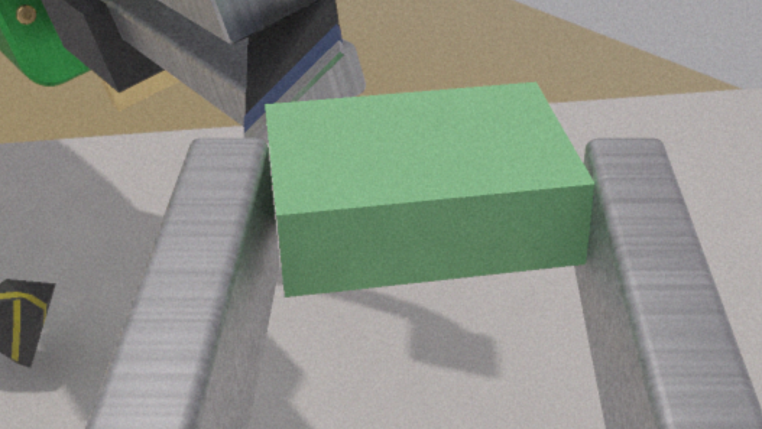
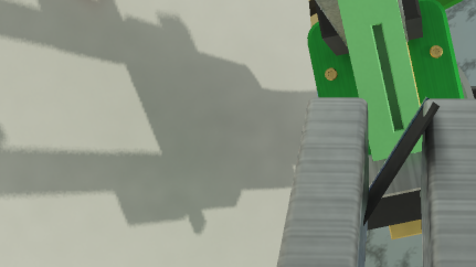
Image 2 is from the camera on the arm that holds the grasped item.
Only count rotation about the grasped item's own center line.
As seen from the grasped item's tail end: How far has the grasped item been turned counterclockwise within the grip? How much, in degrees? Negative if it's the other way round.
-32
